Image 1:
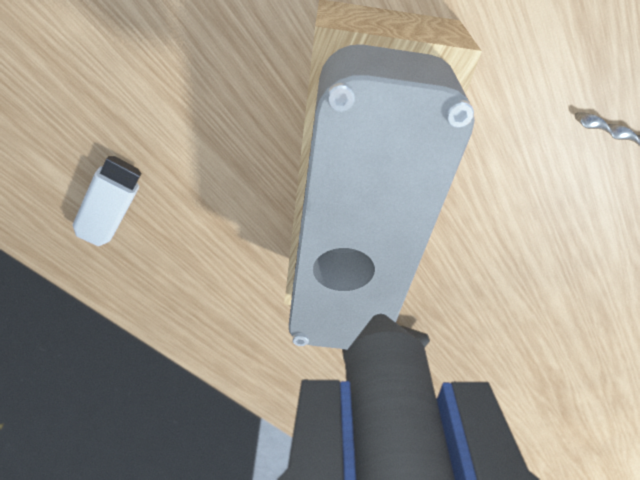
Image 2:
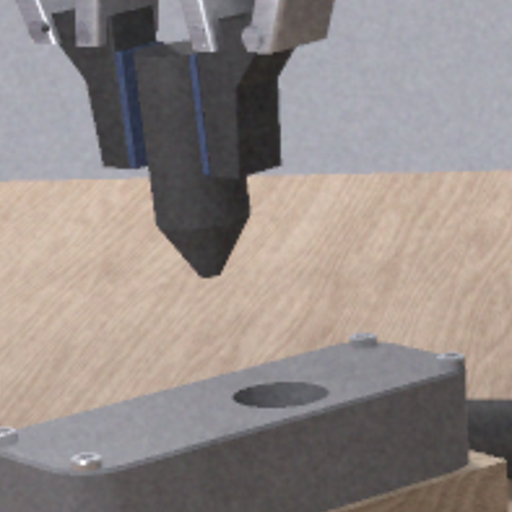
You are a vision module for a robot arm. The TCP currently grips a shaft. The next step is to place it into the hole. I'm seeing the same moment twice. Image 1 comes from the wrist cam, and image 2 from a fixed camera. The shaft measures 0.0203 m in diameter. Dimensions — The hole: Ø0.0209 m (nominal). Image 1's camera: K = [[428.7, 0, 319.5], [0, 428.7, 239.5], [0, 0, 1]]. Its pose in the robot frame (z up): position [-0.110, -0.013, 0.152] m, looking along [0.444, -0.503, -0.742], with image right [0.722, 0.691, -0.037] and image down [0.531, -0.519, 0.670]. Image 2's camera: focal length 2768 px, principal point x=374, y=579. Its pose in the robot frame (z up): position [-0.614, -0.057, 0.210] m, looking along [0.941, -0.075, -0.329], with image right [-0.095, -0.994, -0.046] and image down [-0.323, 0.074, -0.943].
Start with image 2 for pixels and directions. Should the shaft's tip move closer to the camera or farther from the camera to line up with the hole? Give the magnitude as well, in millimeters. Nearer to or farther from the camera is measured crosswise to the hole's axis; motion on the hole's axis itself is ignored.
0 mm
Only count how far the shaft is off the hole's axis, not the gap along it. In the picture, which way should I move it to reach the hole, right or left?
right
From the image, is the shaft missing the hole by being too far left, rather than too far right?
Yes
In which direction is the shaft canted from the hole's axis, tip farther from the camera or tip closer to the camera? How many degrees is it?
0°
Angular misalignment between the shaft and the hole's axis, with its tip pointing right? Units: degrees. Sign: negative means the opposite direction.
3
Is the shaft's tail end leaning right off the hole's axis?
No
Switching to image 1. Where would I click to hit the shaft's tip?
x=379, y=319
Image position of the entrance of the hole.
x=343, y=270
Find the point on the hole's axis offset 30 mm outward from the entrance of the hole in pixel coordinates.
x=344, y=346
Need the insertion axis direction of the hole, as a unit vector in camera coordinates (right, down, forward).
[0.04, -0.67, 0.74]
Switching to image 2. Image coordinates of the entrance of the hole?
x=280, y=394
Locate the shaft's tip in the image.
x=210, y=275
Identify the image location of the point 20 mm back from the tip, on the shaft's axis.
x=198, y=182
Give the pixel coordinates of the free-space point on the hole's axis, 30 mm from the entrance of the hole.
x=272, y=258
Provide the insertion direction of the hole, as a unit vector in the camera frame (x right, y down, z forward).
[0.05, 0.94, 0.33]
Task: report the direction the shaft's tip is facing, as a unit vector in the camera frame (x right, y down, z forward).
[0.10, 0.94, 0.33]
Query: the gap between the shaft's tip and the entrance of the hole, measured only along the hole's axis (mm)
27
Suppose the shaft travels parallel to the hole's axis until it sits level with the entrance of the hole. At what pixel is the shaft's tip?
x=218, y=399
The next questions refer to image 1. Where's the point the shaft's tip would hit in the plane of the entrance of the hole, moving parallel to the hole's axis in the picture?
x=374, y=250
